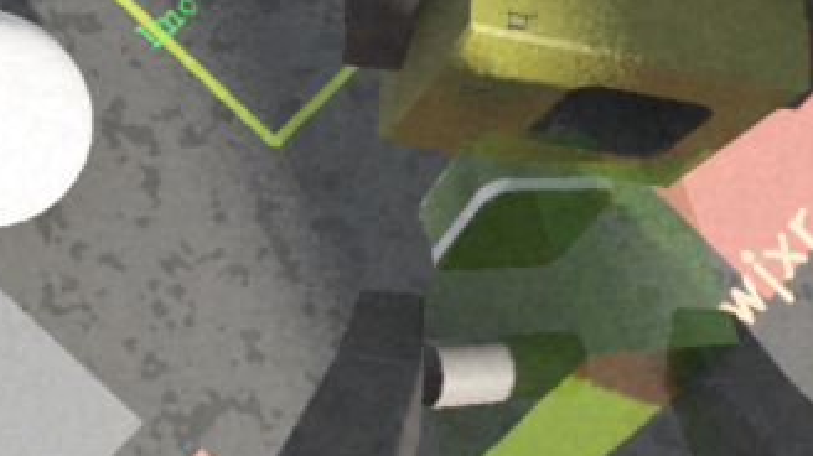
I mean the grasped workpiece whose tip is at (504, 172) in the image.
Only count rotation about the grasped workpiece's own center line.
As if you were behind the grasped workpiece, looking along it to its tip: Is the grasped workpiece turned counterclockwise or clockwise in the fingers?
clockwise
